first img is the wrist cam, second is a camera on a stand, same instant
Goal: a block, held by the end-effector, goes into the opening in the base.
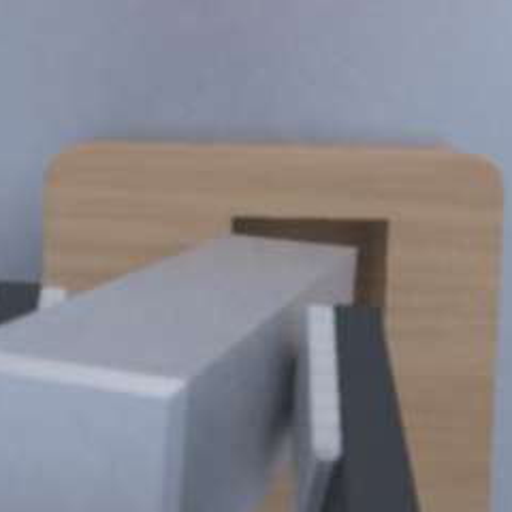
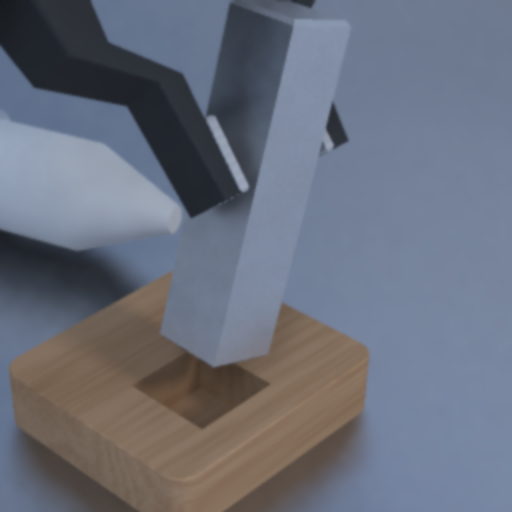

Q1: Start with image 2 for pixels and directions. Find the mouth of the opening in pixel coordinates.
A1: [201, 384]

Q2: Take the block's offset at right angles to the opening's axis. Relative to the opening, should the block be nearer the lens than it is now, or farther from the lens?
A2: Nearer

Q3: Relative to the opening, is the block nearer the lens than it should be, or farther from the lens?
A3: Farther

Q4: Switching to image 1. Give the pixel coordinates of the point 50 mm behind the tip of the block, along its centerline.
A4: [148, 415]

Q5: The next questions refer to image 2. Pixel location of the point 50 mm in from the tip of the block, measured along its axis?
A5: [269, 104]

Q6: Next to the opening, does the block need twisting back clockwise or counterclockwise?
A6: counterclockwise

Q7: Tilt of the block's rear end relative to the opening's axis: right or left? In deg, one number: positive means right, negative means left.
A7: 12

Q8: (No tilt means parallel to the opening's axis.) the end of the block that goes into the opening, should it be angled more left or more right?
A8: right

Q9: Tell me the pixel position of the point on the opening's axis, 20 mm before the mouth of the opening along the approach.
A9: [201, 303]

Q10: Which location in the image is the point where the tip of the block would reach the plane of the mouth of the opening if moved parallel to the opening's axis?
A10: [213, 378]

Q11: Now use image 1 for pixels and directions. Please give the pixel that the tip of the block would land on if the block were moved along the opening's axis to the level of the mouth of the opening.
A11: [283, 292]

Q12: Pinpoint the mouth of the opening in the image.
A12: [307, 295]

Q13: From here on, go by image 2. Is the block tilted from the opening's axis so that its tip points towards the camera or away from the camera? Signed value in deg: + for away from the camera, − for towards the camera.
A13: -12

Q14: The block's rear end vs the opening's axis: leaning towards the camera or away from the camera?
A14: away

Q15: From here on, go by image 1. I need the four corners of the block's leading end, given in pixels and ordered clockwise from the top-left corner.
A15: [237, 241], [350, 253], [340, 367], [229, 352]

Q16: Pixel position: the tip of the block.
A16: [288, 304]

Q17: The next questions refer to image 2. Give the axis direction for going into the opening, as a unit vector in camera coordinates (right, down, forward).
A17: [0.04, 0.79, 0.61]

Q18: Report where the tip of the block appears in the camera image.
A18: [213, 347]

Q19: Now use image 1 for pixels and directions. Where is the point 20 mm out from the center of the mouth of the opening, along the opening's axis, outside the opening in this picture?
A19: [326, 328]

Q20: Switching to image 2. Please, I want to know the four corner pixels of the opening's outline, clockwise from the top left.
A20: [131, 385], [200, 343], [271, 384], [202, 429]
